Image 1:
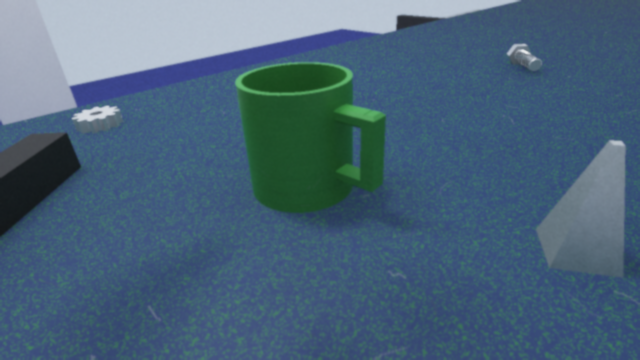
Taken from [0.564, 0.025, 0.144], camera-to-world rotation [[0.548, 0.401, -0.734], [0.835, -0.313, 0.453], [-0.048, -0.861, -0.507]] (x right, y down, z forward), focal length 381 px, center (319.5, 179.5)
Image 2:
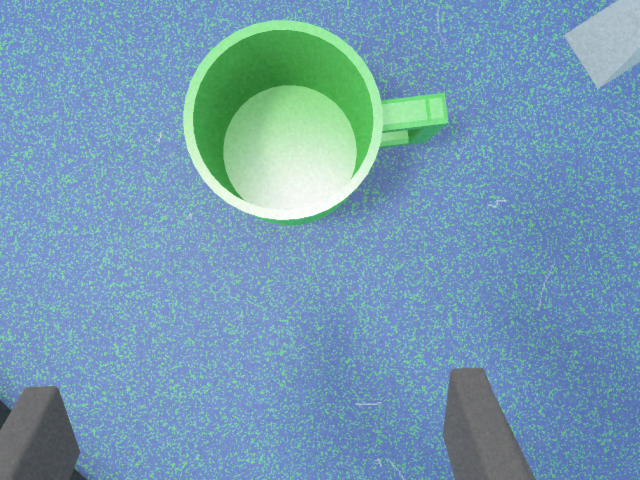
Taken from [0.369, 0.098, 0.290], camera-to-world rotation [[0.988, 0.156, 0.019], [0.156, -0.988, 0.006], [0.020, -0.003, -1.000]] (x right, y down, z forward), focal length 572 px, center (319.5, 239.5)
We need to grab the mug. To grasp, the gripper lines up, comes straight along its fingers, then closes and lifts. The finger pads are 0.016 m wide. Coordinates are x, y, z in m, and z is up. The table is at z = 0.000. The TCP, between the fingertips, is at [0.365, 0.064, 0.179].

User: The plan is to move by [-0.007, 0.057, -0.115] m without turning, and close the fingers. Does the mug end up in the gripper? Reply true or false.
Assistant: true

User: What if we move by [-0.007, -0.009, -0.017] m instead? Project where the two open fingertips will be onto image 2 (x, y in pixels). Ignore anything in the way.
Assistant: [67, 429] and [392, 414]

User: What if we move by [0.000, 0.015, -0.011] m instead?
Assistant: [103, 333] and [444, 319]

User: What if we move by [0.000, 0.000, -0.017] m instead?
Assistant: [102, 395] and [427, 381]
